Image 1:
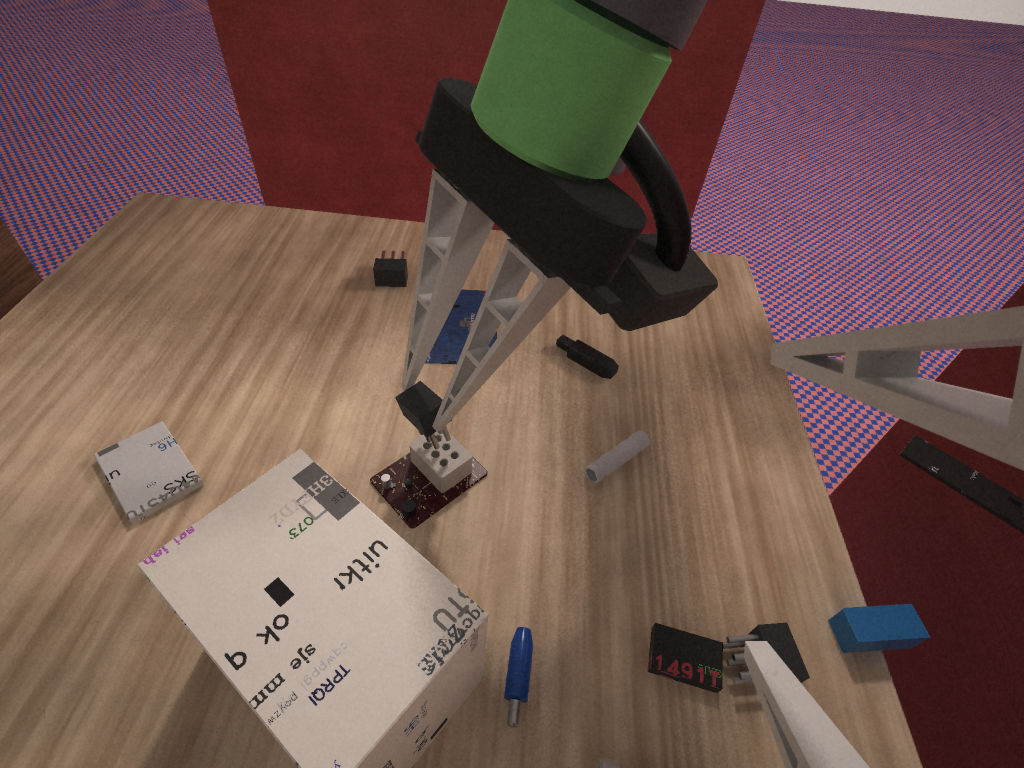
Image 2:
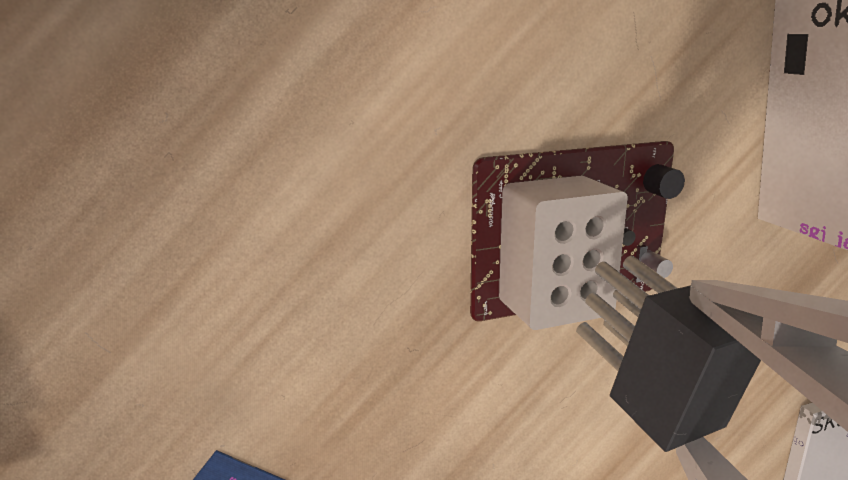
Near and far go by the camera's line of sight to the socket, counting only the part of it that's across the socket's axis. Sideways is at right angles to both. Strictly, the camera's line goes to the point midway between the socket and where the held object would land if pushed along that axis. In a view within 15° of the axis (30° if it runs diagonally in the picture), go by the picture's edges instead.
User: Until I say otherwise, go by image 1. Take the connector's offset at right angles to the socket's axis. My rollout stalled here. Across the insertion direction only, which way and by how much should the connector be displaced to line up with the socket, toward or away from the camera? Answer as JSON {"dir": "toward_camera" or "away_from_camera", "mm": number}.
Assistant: {"dir": "toward_camera", "mm": 2.9}
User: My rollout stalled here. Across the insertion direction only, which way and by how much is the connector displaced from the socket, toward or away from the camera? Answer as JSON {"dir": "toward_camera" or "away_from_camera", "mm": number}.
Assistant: {"dir": "away_from_camera", "mm": 2.9}
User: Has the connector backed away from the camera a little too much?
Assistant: Yes
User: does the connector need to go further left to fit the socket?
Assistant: no
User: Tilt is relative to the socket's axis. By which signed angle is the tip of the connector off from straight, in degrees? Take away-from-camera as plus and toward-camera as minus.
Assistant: -5°
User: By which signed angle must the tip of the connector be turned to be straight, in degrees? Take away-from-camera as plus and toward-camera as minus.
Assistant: +5°
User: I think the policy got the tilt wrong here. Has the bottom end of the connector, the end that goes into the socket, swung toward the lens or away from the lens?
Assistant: toward
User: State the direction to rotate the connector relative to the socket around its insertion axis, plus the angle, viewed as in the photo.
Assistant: counterclockwise, 3°
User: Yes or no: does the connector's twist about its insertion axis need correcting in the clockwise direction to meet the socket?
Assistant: No
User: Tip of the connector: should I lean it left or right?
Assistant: Left.
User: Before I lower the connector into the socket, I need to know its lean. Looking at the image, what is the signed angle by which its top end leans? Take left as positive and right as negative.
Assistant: 14°
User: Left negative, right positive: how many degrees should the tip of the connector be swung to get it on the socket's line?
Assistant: -14°
